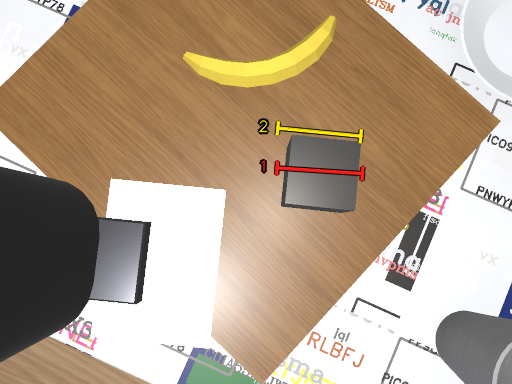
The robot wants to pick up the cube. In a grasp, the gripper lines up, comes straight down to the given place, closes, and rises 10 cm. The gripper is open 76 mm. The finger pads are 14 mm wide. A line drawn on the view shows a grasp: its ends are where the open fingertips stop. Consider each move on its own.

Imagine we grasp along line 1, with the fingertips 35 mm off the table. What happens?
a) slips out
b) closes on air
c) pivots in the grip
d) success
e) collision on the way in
d

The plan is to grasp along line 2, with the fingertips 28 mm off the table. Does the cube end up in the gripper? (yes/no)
yes
